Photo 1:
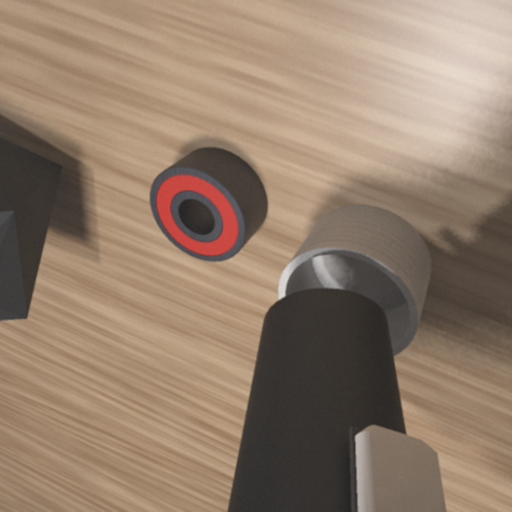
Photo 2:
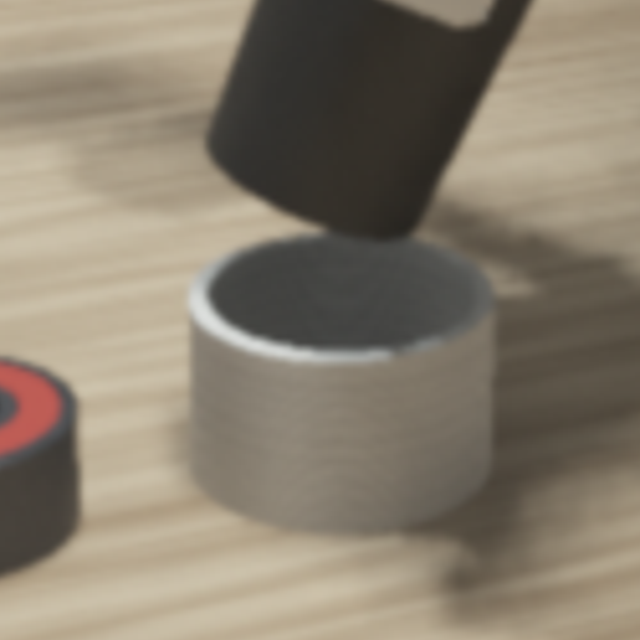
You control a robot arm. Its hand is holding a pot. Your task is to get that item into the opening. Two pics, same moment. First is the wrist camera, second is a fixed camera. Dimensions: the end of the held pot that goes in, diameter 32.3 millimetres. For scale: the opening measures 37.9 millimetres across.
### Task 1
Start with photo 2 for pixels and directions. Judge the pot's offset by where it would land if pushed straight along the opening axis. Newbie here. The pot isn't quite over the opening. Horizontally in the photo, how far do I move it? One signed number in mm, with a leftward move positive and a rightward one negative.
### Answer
-4.2 mm
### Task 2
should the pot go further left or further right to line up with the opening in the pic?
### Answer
further right
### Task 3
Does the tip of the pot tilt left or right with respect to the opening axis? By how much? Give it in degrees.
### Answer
21 deg left
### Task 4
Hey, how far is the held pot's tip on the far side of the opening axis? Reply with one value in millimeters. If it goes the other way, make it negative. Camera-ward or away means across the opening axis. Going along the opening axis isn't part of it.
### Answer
4.2
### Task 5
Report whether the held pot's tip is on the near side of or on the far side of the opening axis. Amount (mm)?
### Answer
4.2 mm to the far side
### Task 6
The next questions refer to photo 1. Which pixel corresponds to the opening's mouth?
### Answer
(345, 309)
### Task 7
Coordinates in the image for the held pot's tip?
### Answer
(325, 327)
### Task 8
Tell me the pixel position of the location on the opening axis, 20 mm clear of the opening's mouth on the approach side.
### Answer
(323, 358)
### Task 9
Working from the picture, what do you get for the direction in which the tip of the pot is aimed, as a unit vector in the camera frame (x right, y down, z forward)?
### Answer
[0.00, -0.71, 0.71]
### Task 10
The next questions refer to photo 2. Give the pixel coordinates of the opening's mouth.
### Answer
(342, 292)
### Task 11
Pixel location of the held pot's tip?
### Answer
(312, 180)
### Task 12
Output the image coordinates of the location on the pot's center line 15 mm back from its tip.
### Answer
(353, 85)
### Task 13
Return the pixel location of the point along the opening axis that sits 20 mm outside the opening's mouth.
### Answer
(343, 158)
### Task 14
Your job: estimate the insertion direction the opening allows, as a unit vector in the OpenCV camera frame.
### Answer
[-0.04, 0.95, 0.30]
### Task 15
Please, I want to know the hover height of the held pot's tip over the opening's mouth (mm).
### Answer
14.9
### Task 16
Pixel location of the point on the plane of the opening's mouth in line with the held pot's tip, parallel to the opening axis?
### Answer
(312, 279)
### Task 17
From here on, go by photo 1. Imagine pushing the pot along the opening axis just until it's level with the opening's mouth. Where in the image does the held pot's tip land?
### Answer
(342, 292)
